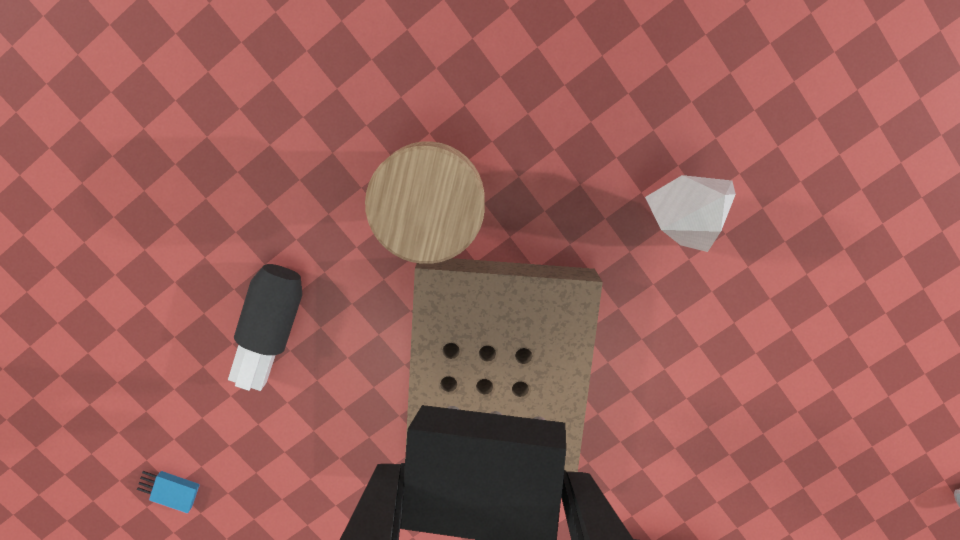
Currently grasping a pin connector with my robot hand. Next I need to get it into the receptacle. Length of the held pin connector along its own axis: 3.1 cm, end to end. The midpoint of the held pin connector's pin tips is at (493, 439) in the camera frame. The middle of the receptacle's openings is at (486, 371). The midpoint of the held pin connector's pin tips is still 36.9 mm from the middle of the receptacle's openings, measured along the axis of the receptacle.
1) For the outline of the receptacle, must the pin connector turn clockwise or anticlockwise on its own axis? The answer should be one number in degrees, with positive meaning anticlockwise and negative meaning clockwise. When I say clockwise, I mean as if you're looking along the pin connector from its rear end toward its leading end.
0
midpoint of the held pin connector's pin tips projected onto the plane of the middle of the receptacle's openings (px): (491, 381)
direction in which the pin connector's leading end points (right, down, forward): [0.12, -0.12, 0.99]

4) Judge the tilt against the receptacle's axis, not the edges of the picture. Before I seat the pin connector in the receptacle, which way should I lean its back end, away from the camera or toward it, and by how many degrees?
Away from the camera, by 9 degrees.

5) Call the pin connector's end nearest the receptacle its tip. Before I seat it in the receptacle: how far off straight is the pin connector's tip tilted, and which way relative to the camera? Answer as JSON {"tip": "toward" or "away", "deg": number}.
{"tip": "away", "deg": 9}
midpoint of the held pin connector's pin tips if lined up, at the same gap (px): (486, 427)

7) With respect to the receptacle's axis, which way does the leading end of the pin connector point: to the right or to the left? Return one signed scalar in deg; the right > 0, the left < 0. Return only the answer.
+6

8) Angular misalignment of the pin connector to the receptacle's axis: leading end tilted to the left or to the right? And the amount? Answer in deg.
right, 6°

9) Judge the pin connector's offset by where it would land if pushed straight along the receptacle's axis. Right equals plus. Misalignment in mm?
2 mm

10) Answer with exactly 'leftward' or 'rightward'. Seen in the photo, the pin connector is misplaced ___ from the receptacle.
rightward
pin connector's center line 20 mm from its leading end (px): (486, 470)
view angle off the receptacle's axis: 25°

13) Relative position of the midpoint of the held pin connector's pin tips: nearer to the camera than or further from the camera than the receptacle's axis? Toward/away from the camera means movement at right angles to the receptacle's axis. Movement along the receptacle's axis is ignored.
further

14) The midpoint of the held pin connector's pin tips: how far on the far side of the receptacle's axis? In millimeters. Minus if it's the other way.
+4
